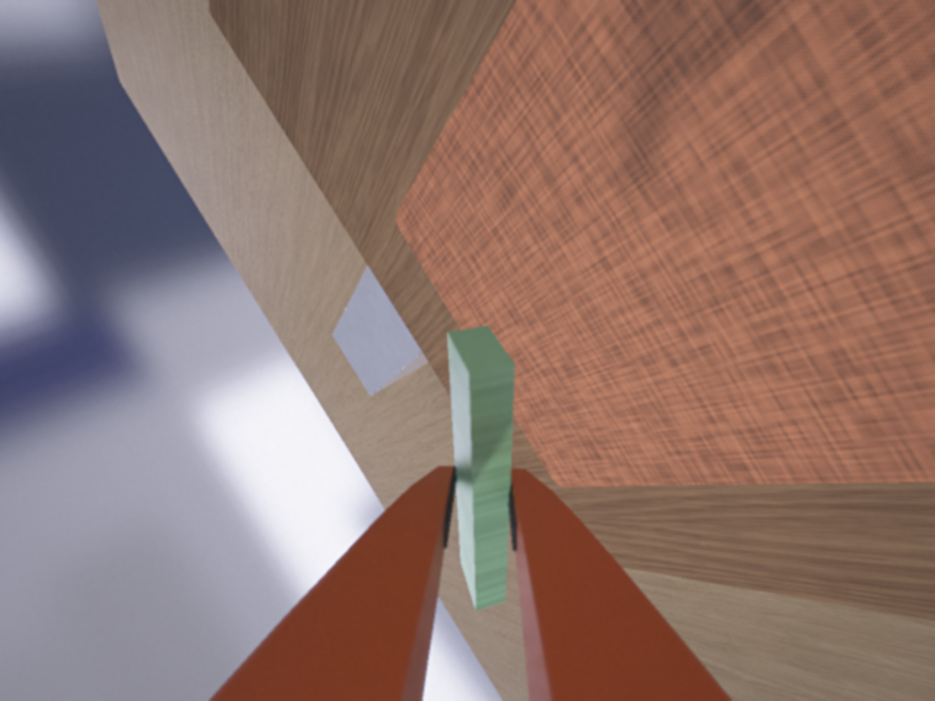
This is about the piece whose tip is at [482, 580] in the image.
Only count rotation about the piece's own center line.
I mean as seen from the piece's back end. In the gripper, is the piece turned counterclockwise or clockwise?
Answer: Counterclockwise
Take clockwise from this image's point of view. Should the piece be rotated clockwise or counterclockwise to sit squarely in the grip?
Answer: Clockwise
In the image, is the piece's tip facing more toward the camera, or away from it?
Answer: Away
